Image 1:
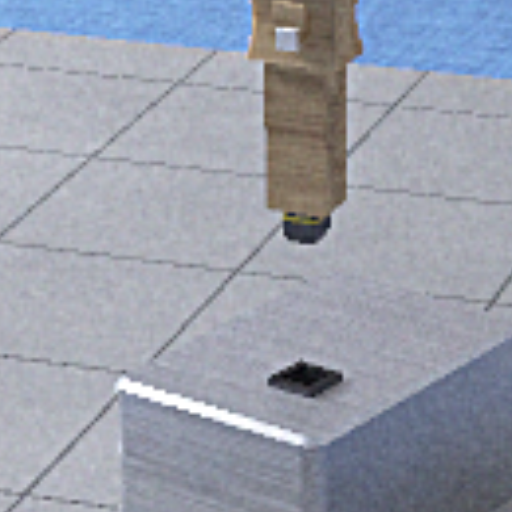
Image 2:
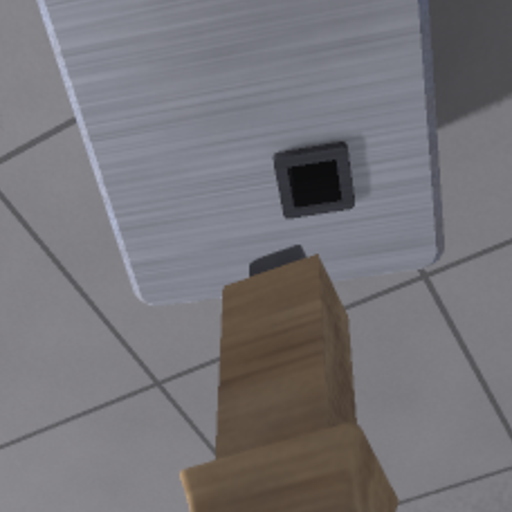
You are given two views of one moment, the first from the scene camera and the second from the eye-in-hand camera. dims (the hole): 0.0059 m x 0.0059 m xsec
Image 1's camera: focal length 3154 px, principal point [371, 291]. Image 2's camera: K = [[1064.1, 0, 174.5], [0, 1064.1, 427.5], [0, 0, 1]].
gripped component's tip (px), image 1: [306, 238]
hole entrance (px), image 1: [305, 375]
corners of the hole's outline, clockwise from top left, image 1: [279, 377], [301, 365], [331, 374], [308, 386]
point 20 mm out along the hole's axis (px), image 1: [304, 259]
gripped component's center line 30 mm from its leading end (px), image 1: [305, 58]
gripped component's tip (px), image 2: [285, 266]
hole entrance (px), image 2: [314, 184]
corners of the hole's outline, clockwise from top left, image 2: [286, 167], [336, 159], [342, 200], [294, 208]
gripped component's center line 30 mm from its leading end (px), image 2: [289, 483]
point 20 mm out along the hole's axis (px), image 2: [320, 288]
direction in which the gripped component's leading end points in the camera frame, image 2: [0.06, -0.72, 0.69]
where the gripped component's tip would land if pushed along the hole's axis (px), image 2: [283, 155]
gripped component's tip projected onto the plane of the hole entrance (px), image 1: [307, 361]

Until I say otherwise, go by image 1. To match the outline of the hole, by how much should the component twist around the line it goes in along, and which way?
Clockwise, 13.0°.

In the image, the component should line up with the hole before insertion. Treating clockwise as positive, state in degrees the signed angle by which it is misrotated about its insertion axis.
-13.0°

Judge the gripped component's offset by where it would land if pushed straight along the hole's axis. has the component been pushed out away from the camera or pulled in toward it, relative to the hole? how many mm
pushed out away from the camera, 5.6 mm

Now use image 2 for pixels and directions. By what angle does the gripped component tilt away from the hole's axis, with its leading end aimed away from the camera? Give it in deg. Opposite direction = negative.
0.0
